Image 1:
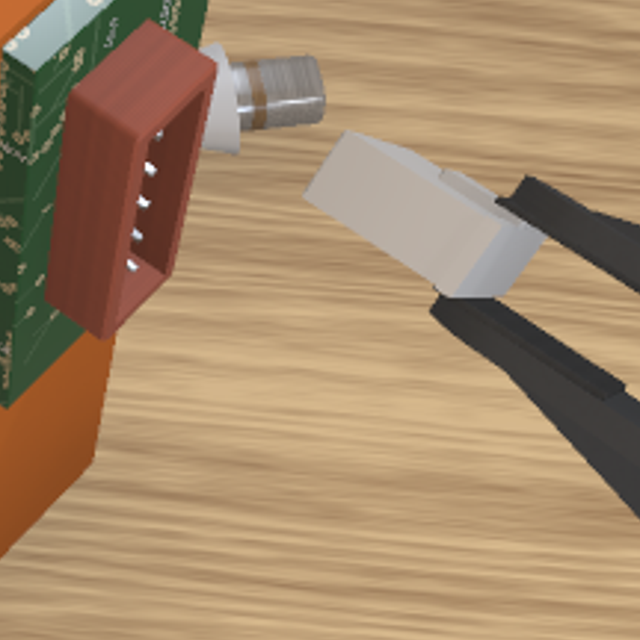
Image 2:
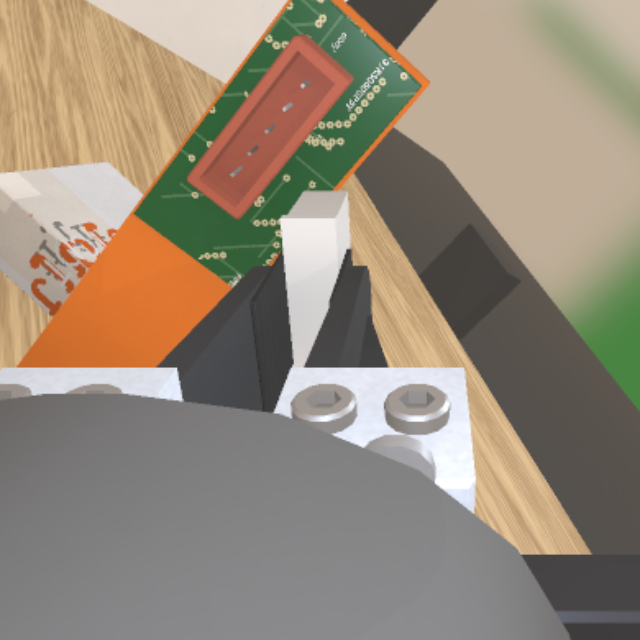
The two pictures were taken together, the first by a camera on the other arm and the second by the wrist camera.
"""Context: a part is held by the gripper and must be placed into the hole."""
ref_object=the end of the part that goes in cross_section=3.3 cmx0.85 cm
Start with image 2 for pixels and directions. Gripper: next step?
Twist the part 42° clockwise, as seen from its rear end. Shift the part 13.1 mm to the left and 25.8 mm toward the top of the picture. Then slide it straight in.
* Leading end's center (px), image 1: [357, 170]
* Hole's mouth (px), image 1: [157, 214]
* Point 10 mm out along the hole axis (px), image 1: [231, 264]
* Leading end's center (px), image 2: [331, 270]
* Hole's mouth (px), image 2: [264, 133]
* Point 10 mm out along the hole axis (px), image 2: [252, 142]
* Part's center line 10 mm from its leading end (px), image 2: [323, 290]
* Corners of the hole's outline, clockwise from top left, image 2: [297, 50], [335, 83], [235, 208], [198, 179]
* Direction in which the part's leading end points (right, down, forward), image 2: [0.00, -0.39, 0.92]
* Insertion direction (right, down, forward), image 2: [0.00, -0.40, 0.92]
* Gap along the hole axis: 9.8 mm
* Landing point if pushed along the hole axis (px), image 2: [337, 253]
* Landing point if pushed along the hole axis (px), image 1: [289, 126]

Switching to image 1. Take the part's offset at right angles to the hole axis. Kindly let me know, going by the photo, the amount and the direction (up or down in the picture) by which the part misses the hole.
Up, 15.9 mm

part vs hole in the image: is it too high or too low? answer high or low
high

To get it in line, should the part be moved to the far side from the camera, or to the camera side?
To the camera side, 24.2 mm.
